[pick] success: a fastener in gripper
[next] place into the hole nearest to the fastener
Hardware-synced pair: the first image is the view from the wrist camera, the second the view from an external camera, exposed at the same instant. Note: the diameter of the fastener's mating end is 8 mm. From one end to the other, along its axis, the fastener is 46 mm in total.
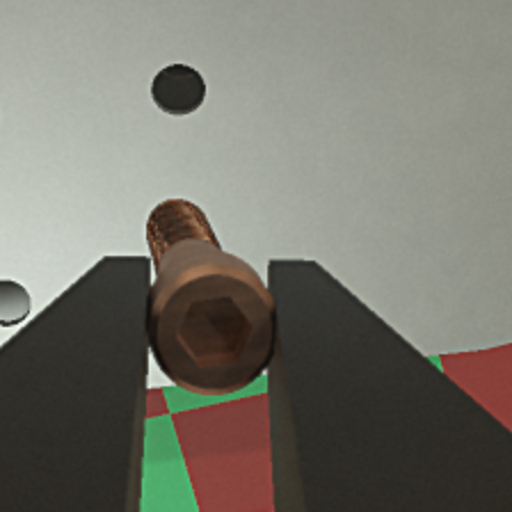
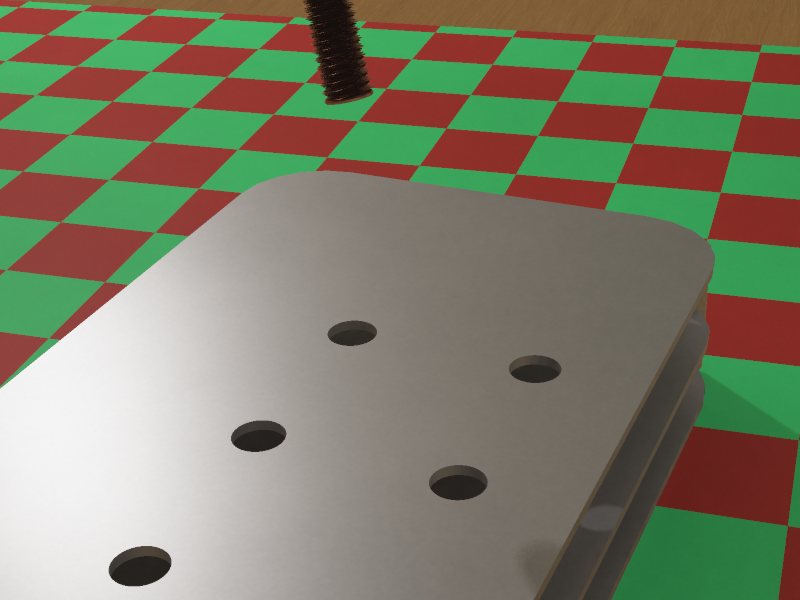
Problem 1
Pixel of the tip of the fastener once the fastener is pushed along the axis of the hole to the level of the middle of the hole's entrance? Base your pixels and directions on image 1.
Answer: (181, 102)
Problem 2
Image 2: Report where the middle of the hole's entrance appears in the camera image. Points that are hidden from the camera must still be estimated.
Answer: (352, 333)
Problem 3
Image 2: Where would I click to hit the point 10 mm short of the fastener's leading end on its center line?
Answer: (334, 34)
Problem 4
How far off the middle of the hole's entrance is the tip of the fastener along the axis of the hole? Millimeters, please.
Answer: 42.1 mm
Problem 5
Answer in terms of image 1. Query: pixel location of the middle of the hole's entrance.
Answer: (178, 89)
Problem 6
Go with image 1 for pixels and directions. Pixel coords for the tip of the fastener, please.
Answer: (176, 229)
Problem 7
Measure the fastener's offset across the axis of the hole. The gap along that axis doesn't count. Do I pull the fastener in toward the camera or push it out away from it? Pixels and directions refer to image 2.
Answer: Push it out away from the camera, 0.8 mm.
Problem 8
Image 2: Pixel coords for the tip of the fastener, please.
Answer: (349, 98)
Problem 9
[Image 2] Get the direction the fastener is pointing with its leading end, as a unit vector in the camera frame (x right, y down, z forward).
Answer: [0.21, 0.94, 0.28]
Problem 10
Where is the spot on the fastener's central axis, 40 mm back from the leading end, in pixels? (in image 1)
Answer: (208, 313)
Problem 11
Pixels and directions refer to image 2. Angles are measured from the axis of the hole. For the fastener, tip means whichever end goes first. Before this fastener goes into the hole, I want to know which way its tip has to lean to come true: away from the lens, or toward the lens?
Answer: Away from the lens
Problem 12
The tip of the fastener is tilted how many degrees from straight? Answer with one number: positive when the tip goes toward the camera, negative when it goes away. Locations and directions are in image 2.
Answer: +13°
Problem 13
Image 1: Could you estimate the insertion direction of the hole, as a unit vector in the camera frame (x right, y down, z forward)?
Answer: [0.01, -0.27, 0.96]
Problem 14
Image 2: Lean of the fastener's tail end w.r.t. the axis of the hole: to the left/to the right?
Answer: left
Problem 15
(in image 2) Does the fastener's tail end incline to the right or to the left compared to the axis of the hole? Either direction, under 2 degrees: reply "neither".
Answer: left
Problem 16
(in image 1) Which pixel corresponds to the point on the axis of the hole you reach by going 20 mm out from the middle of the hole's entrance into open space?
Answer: (176, 142)
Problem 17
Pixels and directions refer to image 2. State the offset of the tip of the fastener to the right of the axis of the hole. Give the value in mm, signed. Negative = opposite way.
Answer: 1.9
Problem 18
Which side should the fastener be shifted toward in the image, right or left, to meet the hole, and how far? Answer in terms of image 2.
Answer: Left, 1.9 mm
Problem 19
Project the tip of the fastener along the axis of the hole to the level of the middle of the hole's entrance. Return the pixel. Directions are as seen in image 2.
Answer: (364, 334)
